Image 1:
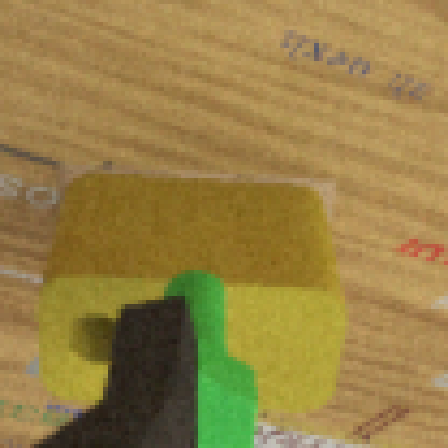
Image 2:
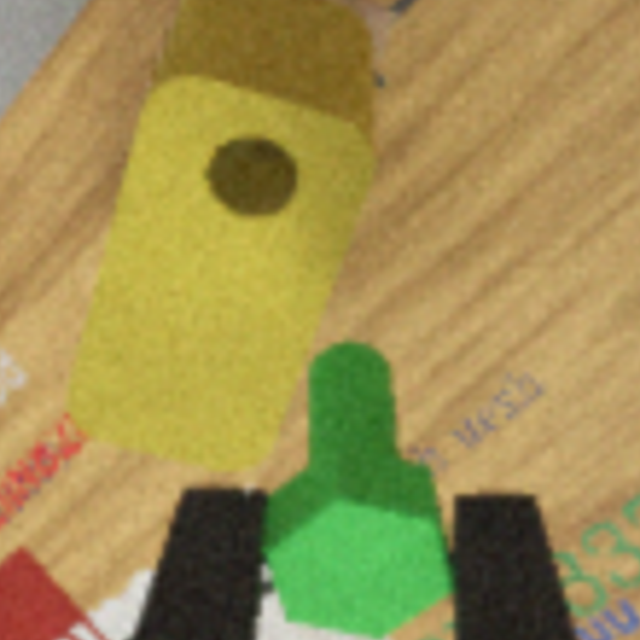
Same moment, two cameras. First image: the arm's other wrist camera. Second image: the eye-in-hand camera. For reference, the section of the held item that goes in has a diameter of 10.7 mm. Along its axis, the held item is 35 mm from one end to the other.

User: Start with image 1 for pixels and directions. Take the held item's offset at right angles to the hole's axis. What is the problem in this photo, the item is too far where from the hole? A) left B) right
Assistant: B

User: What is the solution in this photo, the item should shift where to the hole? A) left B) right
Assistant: A

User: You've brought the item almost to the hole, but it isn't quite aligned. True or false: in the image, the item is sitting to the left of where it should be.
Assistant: False

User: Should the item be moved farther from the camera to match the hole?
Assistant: Yes

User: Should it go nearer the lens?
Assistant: No

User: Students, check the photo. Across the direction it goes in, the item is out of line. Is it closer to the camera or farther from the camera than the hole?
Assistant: Closer
